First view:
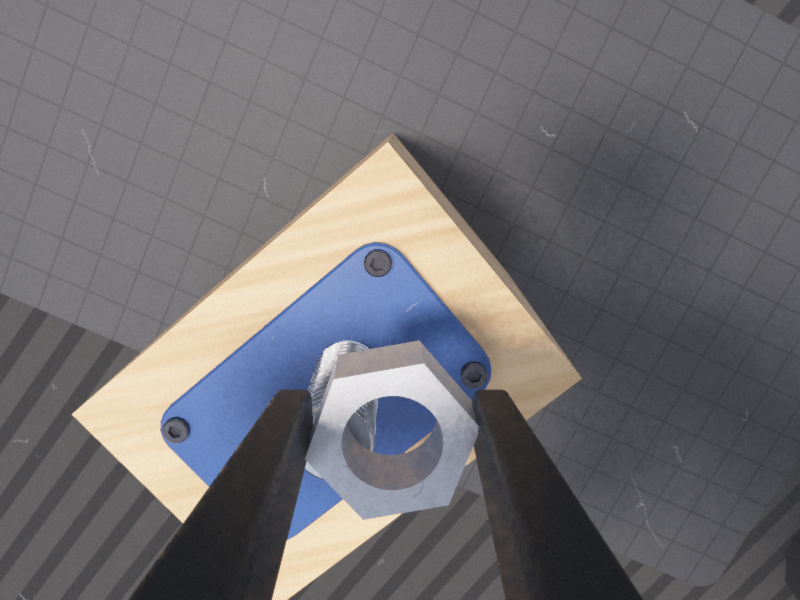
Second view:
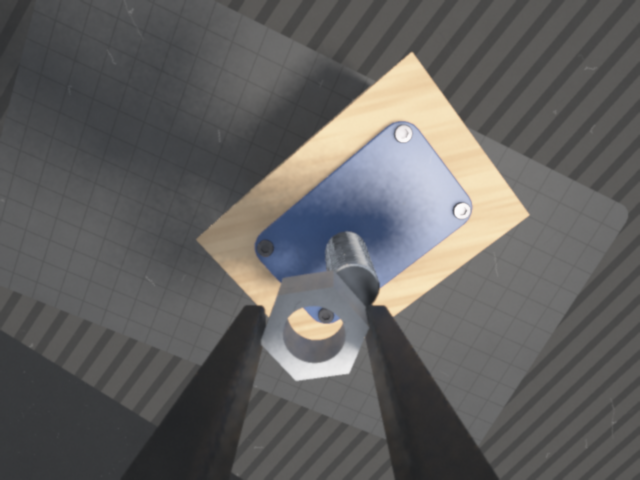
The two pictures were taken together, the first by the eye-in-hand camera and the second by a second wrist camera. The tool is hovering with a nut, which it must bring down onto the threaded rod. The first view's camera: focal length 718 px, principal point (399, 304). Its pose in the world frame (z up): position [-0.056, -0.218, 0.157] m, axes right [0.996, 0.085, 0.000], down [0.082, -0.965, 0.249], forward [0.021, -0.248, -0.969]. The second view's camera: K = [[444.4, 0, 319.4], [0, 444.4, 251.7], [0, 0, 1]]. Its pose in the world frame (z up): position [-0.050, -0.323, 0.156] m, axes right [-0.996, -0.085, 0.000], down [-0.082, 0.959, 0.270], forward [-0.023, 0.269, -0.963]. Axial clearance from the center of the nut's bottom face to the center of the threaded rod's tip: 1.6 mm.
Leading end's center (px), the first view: (391, 412)
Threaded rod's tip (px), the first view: (332, 444)
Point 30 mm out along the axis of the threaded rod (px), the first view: (314, 533)
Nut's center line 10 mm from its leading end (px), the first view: (392, 434)
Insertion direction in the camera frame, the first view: [0.00, -0.25, 0.97]
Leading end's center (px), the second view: (315, 314)
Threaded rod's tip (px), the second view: (353, 289)
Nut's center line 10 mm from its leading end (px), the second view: (314, 329)
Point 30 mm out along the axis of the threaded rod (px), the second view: (363, 334)
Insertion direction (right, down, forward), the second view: [0.00, -0.27, 0.96]
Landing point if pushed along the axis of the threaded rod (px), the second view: (316, 311)
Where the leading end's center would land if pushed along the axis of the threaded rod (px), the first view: (391, 409)

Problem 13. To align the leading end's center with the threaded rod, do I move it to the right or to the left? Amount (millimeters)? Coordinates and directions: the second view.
11.8 mm right

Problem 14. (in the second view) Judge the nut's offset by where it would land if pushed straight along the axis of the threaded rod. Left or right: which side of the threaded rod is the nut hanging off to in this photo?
left

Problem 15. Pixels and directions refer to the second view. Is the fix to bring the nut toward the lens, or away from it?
Toward the lens, 6.2 mm.

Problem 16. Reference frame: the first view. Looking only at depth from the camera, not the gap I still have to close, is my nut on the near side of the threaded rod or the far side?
It's on the near side.

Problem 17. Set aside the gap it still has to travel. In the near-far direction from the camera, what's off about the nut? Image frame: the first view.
It's too near the camera.
